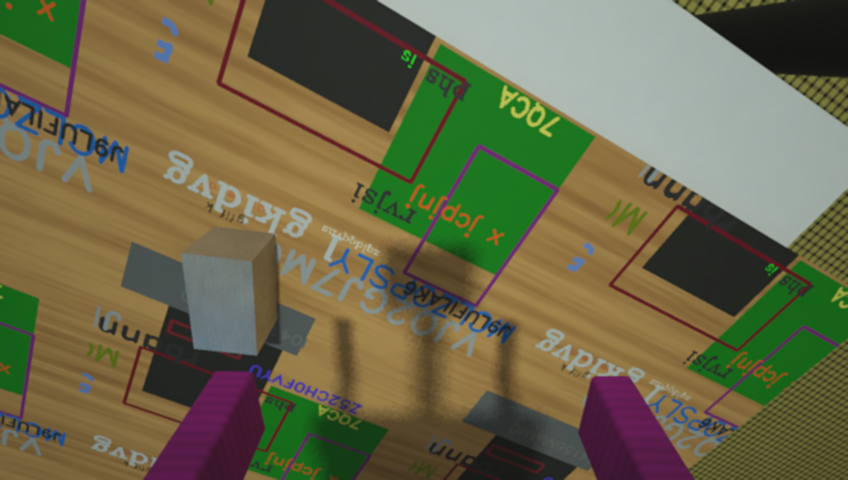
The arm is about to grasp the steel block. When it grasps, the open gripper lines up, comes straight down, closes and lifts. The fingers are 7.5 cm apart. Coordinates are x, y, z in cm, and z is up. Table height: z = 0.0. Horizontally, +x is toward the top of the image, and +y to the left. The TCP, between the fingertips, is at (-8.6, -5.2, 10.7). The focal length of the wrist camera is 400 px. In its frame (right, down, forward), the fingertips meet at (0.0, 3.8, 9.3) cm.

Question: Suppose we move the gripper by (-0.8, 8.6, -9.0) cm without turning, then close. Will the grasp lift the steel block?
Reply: Yes.

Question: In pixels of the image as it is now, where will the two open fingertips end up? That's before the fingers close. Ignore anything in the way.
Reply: (145, 254) and (314, 256)
